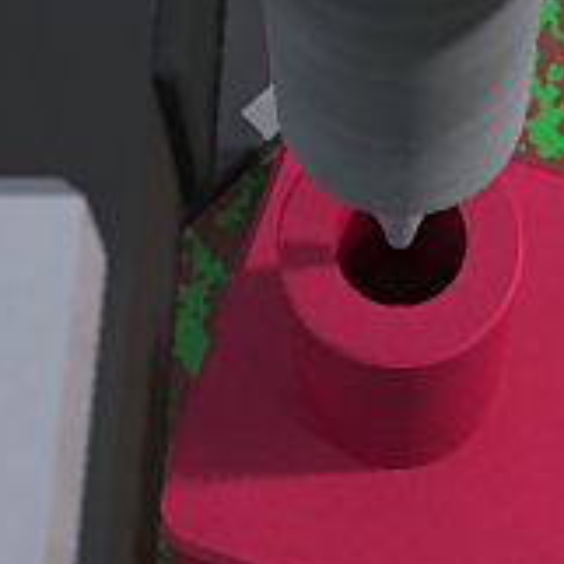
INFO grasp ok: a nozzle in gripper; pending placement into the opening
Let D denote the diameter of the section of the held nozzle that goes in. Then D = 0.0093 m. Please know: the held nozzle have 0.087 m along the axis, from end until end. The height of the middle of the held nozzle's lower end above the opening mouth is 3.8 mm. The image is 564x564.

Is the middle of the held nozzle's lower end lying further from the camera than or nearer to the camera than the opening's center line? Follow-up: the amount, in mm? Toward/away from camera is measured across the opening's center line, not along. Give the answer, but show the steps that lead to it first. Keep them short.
Tip at [399, 236], opening at [400, 239]
Gap along the axis ≈ 3.8 mm
Pushed straight in, it lands at [399, 251]
Its miss has a component of 12.0 px nearer to the camera
Scale that way ≈ 12.45 px/mm
Offset = 12.0 / 12.45 = 1.0 mm
Answer: nearer, 1.0 mm
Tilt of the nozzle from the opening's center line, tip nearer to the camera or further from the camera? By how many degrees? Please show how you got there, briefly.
Tip at [399, 236]
30 mm back along its center line: [401, 72]
If it were straight, that would be at [401, 91]
The difference has a component of 18.3 px further from the camera
At about 14.65 px/mm, that's 18.3 / 14.65 = 1.2 mm
Its tail end leans asin(1.2 / 30) = 2° that way, so its tip points nearer to the camera
Answer: nearer, 2 degrees
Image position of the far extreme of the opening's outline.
[401, 173]
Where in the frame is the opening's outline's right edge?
[467, 239]
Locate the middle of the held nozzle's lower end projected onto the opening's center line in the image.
[400, 224]
